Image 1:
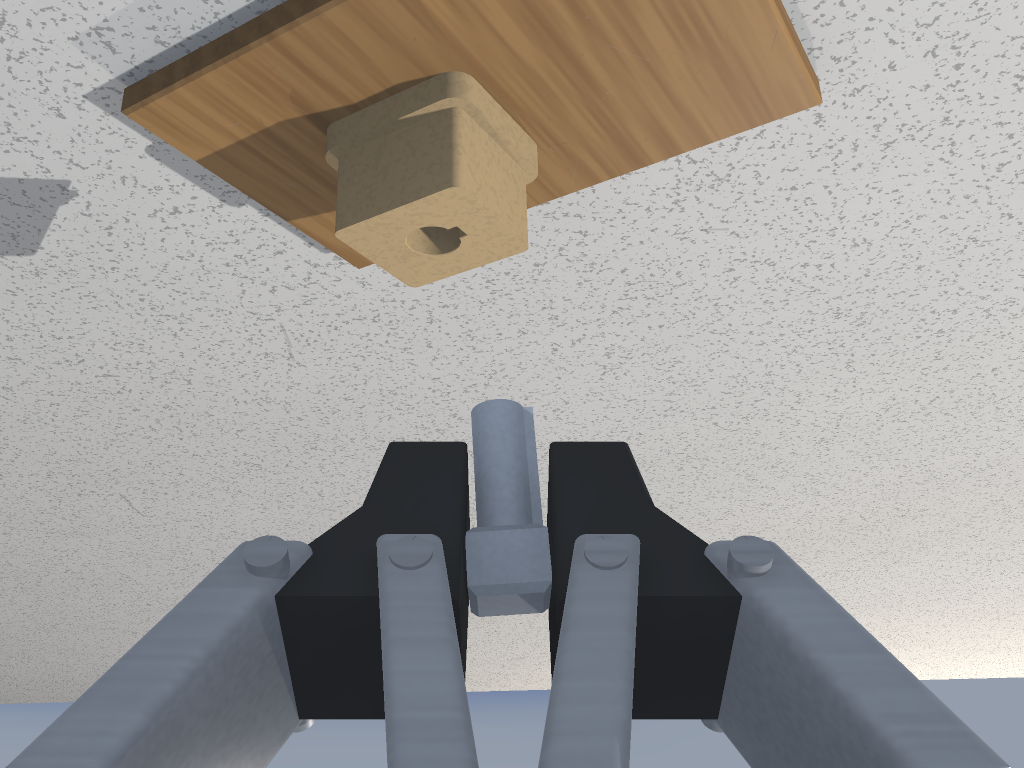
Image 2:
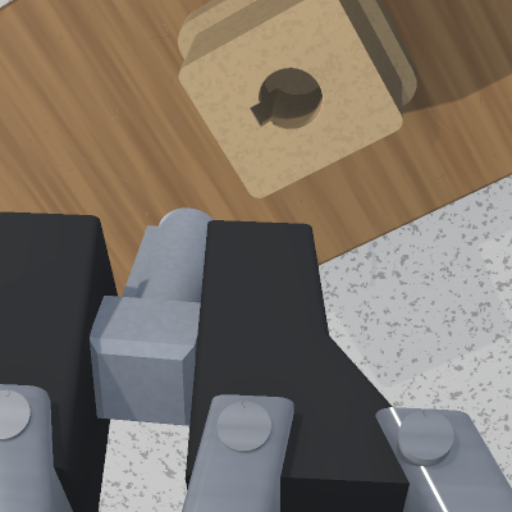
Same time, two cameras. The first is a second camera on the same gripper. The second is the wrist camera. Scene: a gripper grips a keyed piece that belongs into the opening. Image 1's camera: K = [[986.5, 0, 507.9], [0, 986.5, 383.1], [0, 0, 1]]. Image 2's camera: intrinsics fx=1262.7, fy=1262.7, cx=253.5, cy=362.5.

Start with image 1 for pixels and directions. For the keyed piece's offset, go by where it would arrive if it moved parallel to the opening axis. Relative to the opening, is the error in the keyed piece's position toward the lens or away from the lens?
Toward the lens
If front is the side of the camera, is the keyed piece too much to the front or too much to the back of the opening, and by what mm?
Too much to the front, 5.4 mm.
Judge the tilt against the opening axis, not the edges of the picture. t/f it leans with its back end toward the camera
true
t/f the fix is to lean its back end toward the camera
false
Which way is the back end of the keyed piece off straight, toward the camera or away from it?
Toward the camera, by 7°.
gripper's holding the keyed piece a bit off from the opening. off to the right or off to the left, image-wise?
to the right
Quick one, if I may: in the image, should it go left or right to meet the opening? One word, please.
left
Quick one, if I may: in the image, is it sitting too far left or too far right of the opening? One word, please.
right
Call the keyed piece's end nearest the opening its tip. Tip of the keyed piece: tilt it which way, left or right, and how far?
2° to the right
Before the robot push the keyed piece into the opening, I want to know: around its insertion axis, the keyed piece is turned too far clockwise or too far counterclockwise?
Too far clockwise
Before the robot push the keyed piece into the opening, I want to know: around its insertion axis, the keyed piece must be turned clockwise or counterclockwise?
Counterclockwise
